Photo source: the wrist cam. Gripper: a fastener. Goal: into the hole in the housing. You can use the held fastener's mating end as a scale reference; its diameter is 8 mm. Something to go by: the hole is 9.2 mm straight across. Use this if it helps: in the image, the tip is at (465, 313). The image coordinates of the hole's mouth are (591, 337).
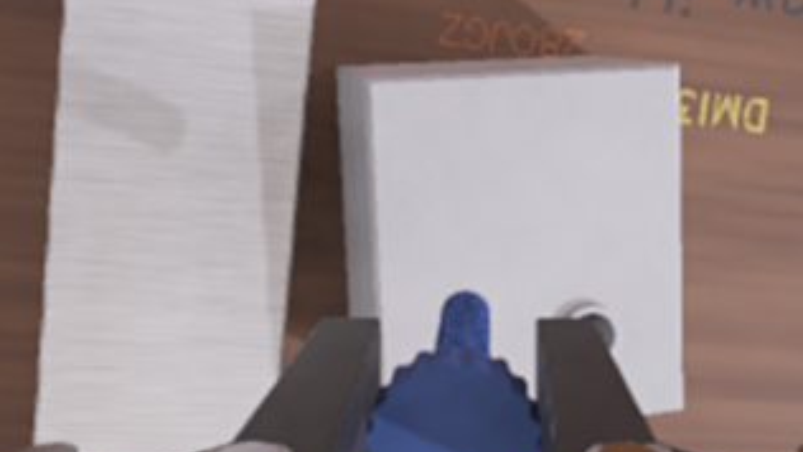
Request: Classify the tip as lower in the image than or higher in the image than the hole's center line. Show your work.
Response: Tip at (465, 313), hole at (591, 337)
Gap along the axis ≈ 17.0 mm
Pushed straight in, it lands at (444, 287)
Its miss has a component of 59.9 px up in the image
Scale that way ≈ 5.58 px/mm
Offset = 59.9 / 5.58 = 10.7 mm
So: higher

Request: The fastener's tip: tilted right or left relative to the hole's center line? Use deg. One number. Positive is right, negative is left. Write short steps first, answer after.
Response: Tip at (465, 313)
50 mm back along its center line: (454, 441)
If it were straight, that would be at (562, 432)
The difference has a component of 105.3 px left
At about 8.85 px/mm, that's 105.3 / 8.85 = 11.9 mm
Its rear end leans asin(11.9 / 50) = 14° that way, so its tip points right
So: 14
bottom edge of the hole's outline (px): (591, 362)
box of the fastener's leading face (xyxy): [441, 289, 490, 337]
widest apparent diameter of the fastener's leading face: 49 px
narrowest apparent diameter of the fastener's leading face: 47 px
